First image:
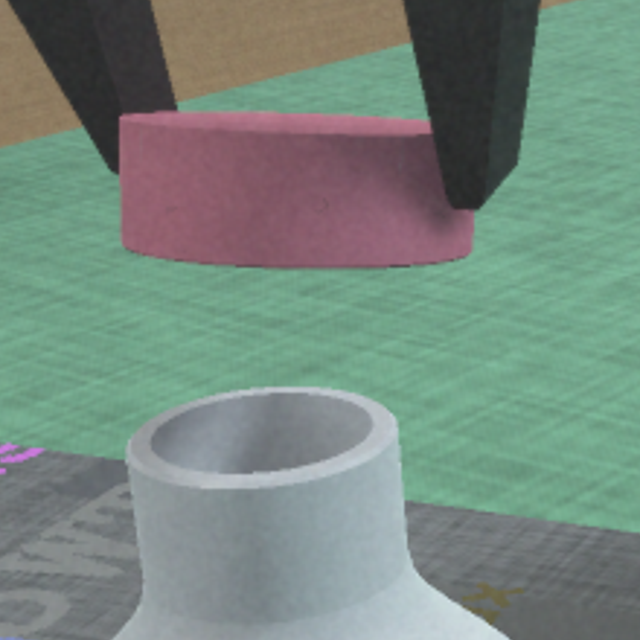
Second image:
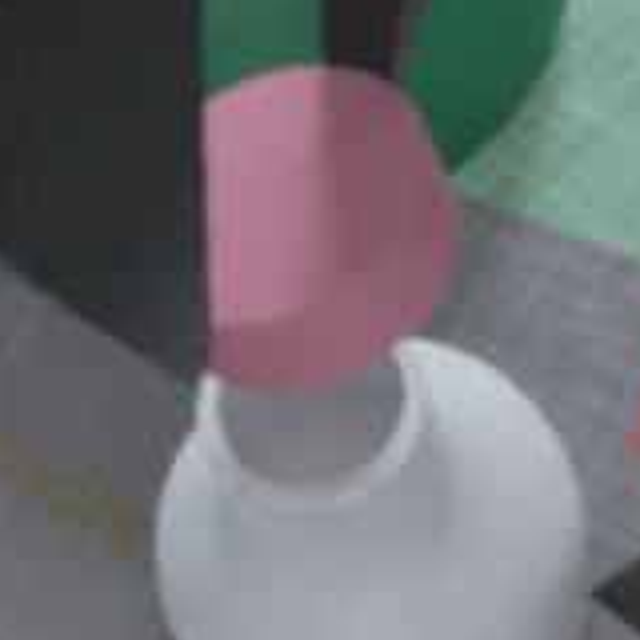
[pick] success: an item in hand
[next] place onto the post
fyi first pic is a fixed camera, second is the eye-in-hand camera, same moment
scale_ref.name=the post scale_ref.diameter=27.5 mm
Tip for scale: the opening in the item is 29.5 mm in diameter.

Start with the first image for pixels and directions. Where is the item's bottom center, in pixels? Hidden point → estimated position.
(300, 248)
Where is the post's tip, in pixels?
(262, 431)
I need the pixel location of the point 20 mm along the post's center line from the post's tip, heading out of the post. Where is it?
(242, 244)
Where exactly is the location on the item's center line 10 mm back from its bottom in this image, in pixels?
(300, 145)
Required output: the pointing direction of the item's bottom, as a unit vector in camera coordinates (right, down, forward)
[-0.04, 0.98, 0.21]
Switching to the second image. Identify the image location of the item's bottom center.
(310, 260)
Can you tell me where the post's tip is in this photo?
(309, 397)
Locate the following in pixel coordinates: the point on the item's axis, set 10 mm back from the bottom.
(276, 202)
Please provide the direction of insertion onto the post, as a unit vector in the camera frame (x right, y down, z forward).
[0.23, 0.55, 0.80]
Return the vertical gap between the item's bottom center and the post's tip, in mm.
20.3 mm
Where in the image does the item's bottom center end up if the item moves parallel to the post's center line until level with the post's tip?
(343, 353)
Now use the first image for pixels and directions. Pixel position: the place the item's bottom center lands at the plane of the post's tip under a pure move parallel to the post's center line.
(319, 440)
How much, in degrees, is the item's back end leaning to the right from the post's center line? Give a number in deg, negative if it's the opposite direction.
5.5
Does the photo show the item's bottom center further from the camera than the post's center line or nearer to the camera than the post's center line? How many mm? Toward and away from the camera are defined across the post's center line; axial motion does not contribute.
nearer, 4.1 mm
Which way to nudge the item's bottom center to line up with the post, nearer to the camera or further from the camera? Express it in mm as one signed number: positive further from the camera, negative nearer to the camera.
4.1
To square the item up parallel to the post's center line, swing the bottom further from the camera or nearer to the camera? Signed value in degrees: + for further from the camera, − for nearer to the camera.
9.4
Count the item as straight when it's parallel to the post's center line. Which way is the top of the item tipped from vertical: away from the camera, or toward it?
away
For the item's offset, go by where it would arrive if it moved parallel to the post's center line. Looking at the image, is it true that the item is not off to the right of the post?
No
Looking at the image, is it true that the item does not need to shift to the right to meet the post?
Yes
